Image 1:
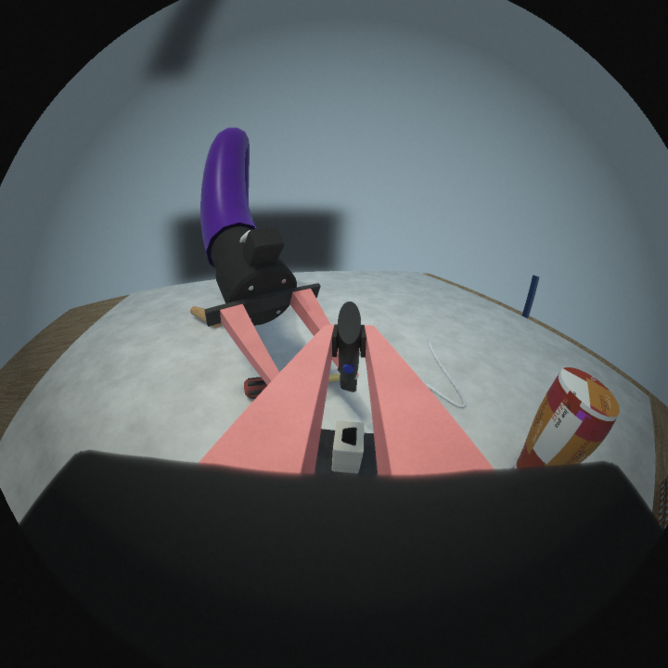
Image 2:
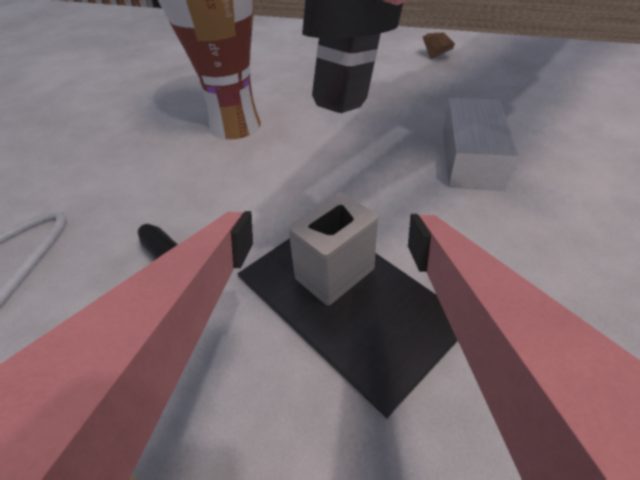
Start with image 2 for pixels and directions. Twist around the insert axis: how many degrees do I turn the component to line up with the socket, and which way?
3°, clockwise

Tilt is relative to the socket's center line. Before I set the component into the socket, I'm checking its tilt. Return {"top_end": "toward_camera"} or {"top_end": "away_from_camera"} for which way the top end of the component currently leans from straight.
{"top_end": "away_from_camera"}

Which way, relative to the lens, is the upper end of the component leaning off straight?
Away from the lens

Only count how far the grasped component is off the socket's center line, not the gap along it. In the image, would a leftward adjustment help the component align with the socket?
Yes

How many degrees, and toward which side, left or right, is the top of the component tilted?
10 degrees, right

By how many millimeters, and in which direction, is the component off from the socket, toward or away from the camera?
3.4 mm toward the camera

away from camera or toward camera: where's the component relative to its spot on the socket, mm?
toward camera, 3.4 mm
